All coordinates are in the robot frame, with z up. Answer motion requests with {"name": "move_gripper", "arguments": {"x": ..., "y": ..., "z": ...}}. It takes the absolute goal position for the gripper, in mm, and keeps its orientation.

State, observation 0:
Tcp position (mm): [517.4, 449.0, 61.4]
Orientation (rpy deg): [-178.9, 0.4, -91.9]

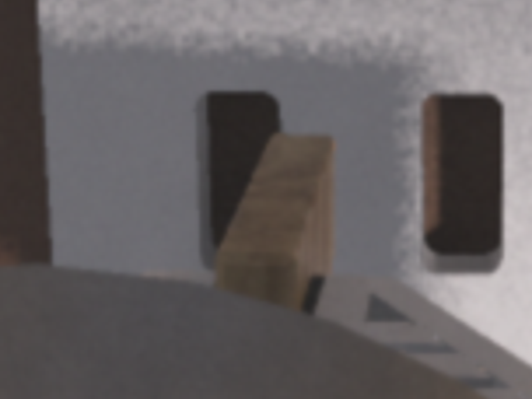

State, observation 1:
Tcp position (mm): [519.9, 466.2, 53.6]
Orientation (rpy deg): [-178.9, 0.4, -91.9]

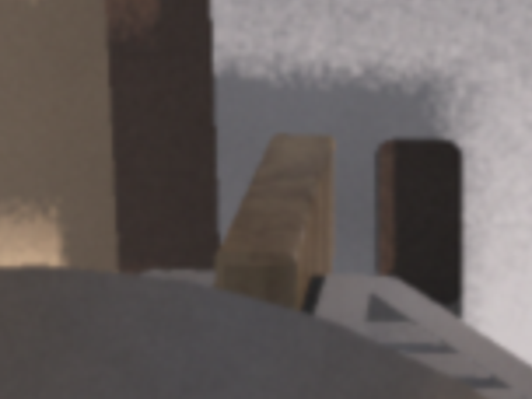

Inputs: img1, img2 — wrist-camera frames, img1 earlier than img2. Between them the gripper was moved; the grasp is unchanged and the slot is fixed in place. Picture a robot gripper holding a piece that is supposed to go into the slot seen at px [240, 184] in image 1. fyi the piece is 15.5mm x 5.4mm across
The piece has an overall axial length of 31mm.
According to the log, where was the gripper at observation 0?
[517.4, 449.0, 61.4]
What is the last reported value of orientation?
[-178.9, 0.4, -91.9]
